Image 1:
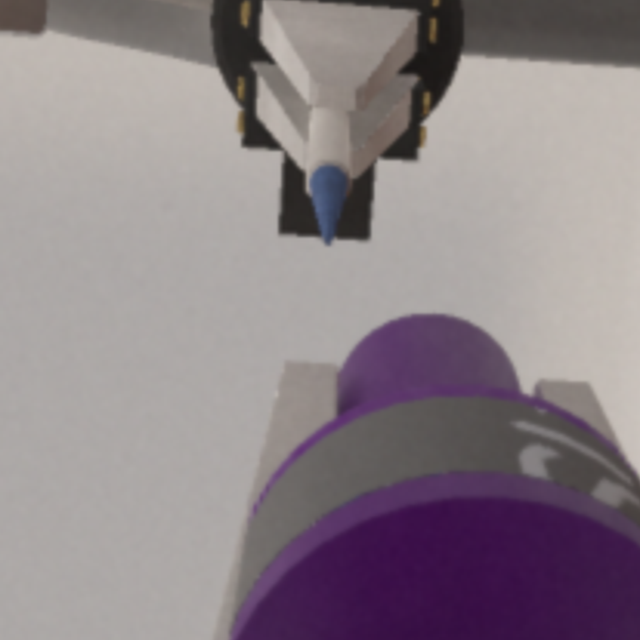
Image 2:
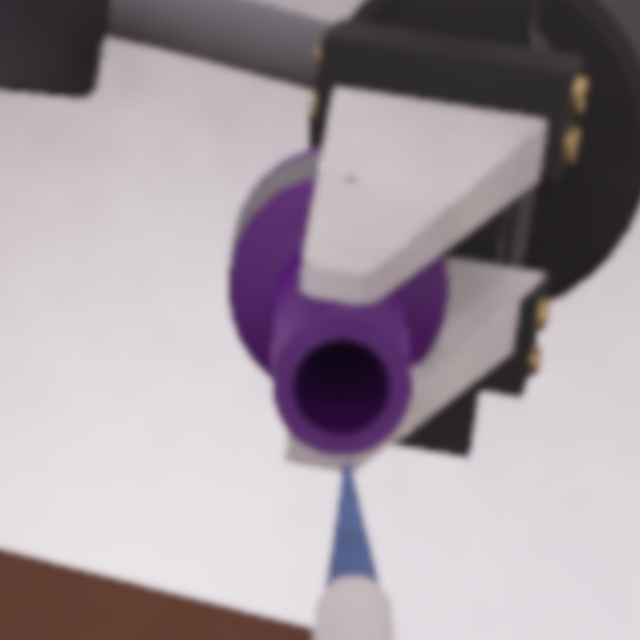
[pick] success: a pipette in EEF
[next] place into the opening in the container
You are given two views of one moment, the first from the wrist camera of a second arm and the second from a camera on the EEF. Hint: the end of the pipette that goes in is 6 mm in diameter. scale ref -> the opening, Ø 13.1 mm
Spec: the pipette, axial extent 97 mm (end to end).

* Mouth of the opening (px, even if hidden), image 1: [427, 402]
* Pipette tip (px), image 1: [328, 241]
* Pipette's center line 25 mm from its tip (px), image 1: [328, 200]
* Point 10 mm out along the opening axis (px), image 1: [423, 371]
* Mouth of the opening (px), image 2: [341, 387]
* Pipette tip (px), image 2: [347, 468]
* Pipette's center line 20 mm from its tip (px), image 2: [350, 539]
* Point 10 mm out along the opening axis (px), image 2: [342, 413]
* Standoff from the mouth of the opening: 58.6 mm
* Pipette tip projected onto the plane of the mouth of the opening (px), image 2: [340, 306]
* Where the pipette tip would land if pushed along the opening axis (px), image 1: [322, 382]
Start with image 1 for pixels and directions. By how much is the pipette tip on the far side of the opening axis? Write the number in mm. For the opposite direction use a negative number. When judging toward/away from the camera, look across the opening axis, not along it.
-2.7
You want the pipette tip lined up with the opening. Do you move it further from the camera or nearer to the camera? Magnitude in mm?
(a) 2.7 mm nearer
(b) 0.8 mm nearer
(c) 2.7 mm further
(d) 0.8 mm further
c
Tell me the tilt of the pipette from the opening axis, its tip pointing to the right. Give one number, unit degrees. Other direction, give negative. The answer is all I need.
0.4
